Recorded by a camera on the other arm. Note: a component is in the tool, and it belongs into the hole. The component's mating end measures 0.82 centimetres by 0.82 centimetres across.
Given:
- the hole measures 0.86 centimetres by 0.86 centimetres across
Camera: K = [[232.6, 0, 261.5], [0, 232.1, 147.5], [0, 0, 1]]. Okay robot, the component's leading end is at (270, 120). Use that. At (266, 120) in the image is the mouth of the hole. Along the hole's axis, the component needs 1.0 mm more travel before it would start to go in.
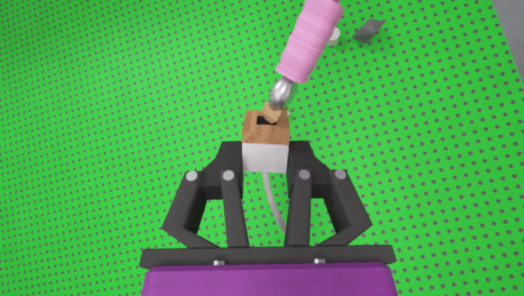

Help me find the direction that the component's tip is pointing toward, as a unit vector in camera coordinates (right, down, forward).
[-0.38, 0.76, 0.53]

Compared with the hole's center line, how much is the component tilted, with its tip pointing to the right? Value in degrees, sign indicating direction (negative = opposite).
-20.8

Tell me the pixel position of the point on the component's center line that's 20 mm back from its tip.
(289, 80)

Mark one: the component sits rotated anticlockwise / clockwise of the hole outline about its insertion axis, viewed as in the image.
clockwise

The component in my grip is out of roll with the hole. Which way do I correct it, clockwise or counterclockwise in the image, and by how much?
Counterclockwise, by 27.1°.

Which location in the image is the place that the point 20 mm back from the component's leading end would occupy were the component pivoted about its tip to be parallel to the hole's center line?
(272, 76)

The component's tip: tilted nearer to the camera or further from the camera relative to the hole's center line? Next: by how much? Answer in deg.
0.1° nearer

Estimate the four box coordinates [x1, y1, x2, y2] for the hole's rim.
[256, 115, 275, 124]

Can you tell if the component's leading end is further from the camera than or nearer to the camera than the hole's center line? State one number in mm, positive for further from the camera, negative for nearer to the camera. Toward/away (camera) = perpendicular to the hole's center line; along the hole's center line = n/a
-2

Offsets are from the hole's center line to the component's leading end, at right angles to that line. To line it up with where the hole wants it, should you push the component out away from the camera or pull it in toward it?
Push out
